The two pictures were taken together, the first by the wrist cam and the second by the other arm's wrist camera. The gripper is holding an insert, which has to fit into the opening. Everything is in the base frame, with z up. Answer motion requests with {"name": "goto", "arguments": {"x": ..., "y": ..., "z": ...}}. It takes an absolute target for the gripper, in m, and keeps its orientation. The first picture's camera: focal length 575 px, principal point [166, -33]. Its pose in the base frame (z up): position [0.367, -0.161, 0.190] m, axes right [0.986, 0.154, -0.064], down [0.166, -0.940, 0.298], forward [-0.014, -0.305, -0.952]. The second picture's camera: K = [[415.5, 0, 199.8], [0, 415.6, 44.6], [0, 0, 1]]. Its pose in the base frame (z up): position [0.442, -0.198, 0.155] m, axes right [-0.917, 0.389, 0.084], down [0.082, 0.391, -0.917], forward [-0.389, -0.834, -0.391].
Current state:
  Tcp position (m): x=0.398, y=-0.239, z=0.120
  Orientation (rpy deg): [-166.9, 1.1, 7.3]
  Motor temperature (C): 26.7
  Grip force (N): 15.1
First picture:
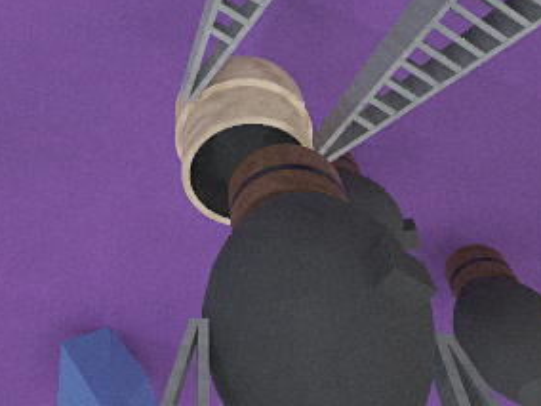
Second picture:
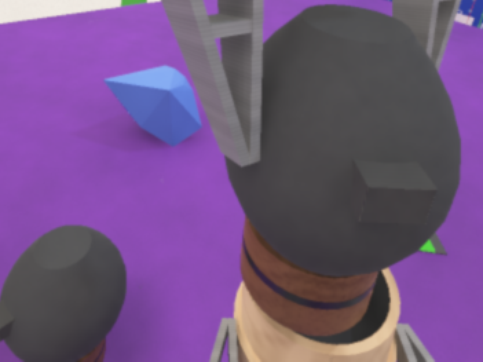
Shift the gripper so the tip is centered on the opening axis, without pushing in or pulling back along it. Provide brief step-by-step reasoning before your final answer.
Now at x=0.398, y=-0.239, z=0.120
Move by x=-0.006, y=-0.002, z=0.000
x: 0.398 - 0.006 = 0.392
y: -0.239 - 0.002 = -0.241
z: 0.120 + 0.000 = 0.120
=> {"name": "goto", "arguments": {"x": 0.392, "y": -0.241, "z": 0.120}}
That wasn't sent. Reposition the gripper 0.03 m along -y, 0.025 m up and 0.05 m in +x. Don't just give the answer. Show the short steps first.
Now at x=0.398, y=-0.239, z=0.120
Move by x=0.050, y=-0.030, z=0.025
x: 0.398 + 0.050 = 0.448
y: -0.239 - 0.030 = -0.269
z: 0.120 + 0.025 = 0.145
=> {"name": "goto", "arguments": {"x": 0.448, "y": -0.269, "z": 0.145}}
